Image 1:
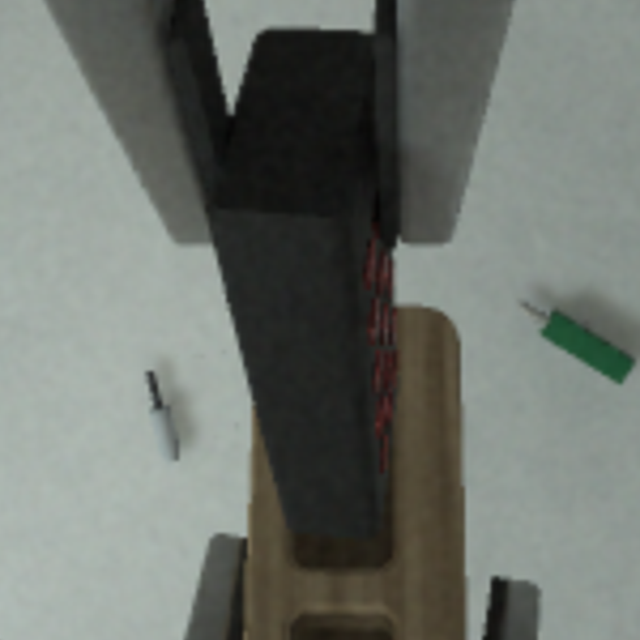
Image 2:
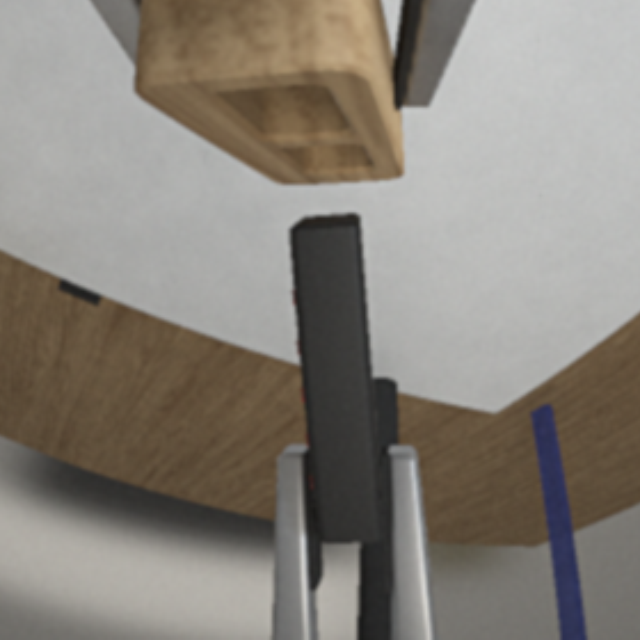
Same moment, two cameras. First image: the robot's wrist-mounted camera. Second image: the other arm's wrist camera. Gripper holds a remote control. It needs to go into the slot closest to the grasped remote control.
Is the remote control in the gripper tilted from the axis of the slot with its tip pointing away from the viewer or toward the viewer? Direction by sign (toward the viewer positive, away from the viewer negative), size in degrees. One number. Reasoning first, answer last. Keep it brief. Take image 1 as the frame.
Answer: If it were straight, the remote control would be seen about 17° from end-on
It's seen about 28° from end-on
Its rear end leans 28 - 17 = 11° away from the viewer, so its tip points toward the viewer
Final answer: 11
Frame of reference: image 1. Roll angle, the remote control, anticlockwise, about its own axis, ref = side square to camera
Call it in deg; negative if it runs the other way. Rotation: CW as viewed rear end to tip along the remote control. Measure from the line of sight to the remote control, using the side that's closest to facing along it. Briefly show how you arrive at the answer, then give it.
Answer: Across its tip, its midline runs from (304, 451) to (383, 459)
Square to the camera, that would run from (303, 460) to (383, 450)
So it's rolled about 15° clockwise
Final answer: -15
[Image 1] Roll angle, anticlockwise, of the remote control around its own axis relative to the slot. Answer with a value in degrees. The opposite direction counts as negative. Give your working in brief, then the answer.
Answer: Across its tip, its midline runs from (304, 451) to (383, 459)
Matched to the slot, that would run from (303, 455) to (384, 455)
So it's rolled about 6° clockwise
Final answer: -6
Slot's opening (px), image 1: (343, 477)
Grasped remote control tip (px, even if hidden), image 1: (343, 455)
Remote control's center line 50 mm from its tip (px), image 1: (320, 281)
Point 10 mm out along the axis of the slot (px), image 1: (340, 461)
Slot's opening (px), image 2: (329, 161)
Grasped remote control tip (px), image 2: (327, 218)
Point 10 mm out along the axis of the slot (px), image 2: (330, 202)
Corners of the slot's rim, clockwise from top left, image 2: (275, 149), (357, 144), (373, 171), (307, 175)
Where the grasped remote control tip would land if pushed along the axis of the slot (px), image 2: (325, 161)
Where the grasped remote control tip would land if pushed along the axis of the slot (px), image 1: (347, 478)
